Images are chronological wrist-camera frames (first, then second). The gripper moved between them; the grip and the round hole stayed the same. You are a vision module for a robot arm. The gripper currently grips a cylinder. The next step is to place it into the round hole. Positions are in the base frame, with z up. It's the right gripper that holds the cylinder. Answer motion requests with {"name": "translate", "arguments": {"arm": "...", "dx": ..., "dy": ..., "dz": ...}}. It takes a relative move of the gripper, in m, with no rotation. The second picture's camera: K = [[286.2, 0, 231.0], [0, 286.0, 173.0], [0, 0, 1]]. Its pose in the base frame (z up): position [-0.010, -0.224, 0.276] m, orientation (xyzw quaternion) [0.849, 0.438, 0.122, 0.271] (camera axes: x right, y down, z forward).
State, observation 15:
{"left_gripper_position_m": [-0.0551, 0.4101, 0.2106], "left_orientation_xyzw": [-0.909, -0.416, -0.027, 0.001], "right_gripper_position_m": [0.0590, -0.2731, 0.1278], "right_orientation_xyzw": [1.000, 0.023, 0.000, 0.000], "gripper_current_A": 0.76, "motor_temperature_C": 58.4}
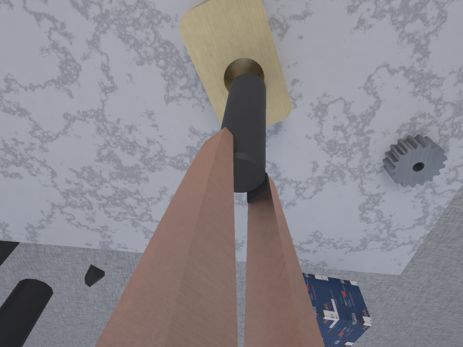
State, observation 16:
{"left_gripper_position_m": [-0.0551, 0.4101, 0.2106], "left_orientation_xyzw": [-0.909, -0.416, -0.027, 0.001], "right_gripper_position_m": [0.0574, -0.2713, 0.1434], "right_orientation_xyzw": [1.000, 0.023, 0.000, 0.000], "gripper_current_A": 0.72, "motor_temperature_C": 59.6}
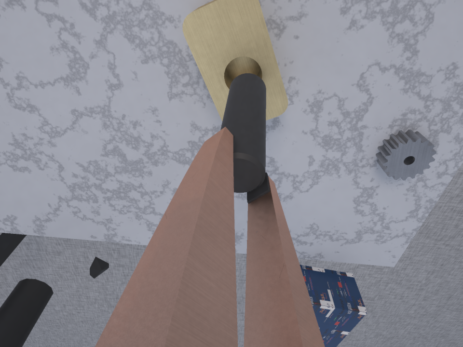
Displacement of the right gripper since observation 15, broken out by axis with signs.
[-0.0016, 0.0018, 0.0156]
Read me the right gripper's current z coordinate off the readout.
0.1434
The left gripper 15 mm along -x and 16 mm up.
{"name": "translate", "arguments": {"arm": "left", "dx": -0.0150, "dy": 0.0000, "dz": 0.0160}}
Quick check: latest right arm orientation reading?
[1.000, 0.023, 0.000, 0.000]
